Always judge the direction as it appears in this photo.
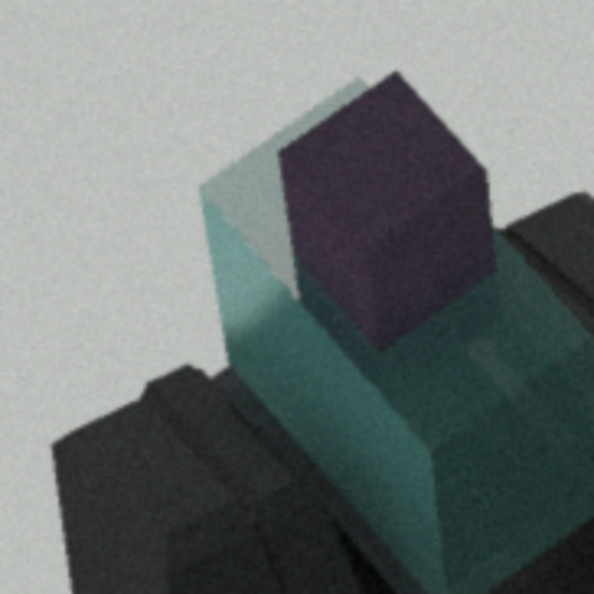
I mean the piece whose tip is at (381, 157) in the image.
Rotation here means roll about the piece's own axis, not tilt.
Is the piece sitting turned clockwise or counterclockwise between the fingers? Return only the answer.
counterclockwise

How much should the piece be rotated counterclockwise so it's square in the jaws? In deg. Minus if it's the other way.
-10
